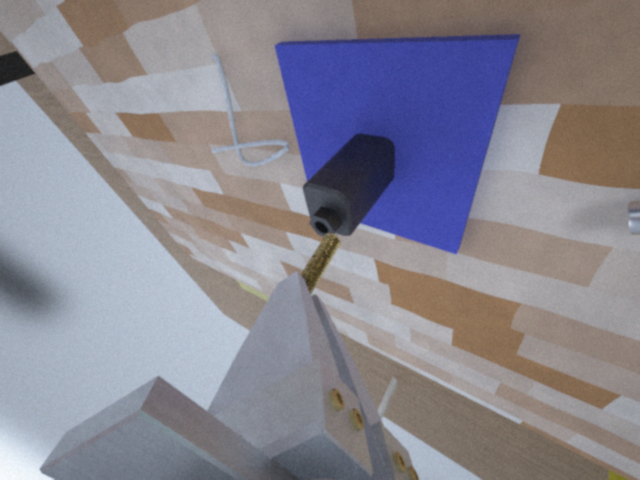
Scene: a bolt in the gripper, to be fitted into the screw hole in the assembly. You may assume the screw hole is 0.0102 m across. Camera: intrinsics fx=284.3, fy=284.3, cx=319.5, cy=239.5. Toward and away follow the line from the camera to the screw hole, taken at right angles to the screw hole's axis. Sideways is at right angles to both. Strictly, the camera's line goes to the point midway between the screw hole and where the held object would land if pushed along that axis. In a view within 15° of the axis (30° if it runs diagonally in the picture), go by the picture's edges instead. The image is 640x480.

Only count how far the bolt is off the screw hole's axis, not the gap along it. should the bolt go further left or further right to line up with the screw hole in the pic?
further left
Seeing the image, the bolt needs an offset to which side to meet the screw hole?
The left
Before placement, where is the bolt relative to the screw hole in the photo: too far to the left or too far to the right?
It's too far to the right.
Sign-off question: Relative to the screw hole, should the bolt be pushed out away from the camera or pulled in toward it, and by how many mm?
Out away from the camera, 17.6 mm
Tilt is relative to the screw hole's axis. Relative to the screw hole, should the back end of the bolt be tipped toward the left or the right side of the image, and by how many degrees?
Toward the left side, 6 degrees
